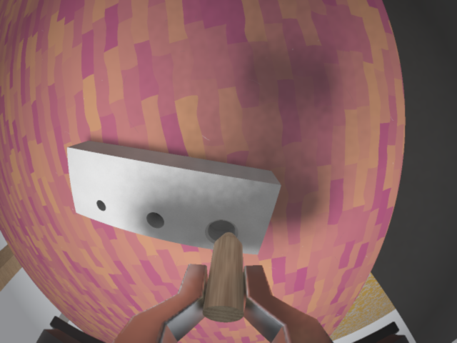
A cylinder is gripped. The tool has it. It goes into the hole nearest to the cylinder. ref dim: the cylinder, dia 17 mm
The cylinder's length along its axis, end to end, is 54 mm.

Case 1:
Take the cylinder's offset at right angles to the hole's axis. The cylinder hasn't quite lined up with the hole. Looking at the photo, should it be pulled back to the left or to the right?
It should be pulled back to the left.
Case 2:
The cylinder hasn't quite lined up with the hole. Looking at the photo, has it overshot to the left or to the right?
It has overshot to the right.
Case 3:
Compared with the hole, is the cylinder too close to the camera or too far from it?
Too far
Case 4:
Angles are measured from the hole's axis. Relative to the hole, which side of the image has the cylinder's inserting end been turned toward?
Right
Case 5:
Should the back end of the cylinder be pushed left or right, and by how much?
Right, 3°
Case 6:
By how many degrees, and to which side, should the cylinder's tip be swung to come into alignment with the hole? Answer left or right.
3 degrees, left
